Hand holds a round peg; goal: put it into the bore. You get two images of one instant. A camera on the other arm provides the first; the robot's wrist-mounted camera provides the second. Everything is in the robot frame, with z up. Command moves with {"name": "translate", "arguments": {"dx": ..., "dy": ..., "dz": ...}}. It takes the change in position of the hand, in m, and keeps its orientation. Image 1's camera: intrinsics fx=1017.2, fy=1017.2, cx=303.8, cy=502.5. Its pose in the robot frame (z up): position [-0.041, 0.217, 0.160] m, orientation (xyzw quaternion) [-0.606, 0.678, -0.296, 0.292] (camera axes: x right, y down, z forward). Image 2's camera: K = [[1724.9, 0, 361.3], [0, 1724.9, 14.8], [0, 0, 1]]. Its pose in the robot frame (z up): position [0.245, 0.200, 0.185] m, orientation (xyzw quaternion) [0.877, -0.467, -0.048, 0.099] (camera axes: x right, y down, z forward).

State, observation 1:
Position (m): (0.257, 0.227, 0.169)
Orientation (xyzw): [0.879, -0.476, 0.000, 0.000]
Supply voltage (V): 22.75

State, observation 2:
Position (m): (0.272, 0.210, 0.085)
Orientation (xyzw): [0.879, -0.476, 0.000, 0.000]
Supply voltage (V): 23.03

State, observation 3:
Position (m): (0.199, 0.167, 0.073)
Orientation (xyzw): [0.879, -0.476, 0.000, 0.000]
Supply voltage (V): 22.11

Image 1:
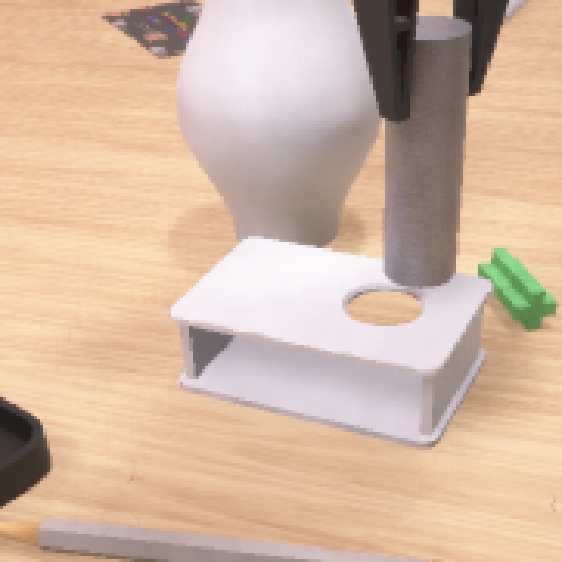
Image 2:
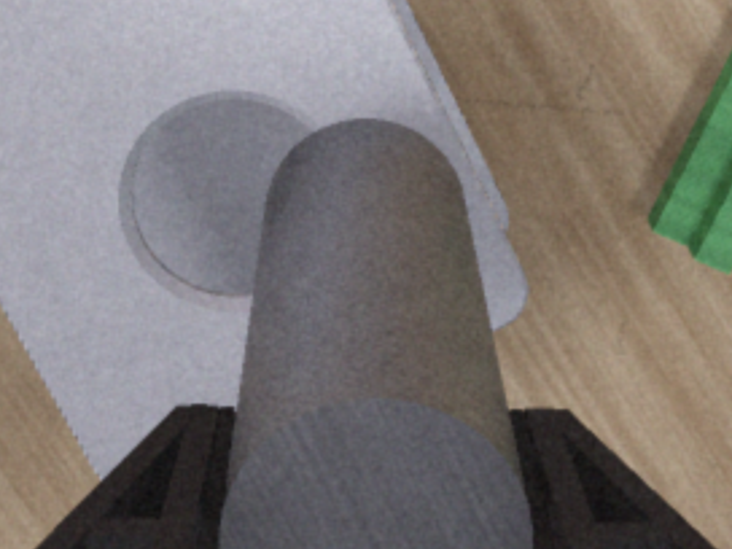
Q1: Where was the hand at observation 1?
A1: (0.257, 0.227, 0.169)
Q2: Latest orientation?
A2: [0.879, -0.476, 0.000, 0.000]
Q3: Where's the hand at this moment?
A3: (0.199, 0.167, 0.073)
